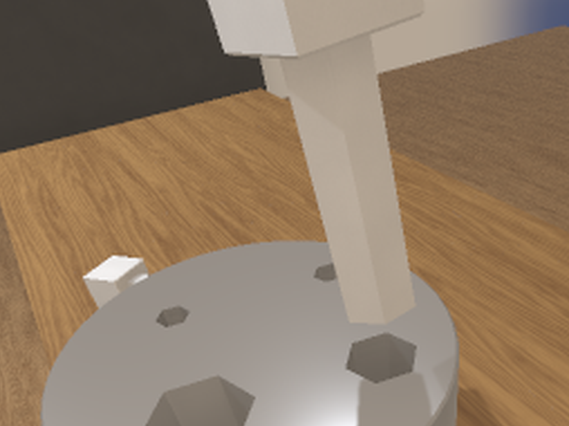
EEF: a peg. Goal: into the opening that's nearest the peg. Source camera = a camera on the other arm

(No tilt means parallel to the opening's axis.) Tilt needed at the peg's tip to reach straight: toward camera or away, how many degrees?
Away, 6°
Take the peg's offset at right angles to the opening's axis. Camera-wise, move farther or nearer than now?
Farther
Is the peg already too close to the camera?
Yes
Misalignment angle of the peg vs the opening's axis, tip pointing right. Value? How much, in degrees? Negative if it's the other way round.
6
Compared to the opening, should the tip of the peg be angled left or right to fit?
Left.
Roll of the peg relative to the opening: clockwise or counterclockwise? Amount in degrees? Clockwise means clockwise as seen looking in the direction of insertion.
Counterclockwise, 17 degrees
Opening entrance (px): [381, 356]
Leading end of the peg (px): [379, 304]
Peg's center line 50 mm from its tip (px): [351, 173]
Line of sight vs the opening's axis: 49 degrees
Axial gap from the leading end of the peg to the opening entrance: 0.0300 m
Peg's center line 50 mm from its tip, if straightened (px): [368, 177]
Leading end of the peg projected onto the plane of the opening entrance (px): [384, 361]
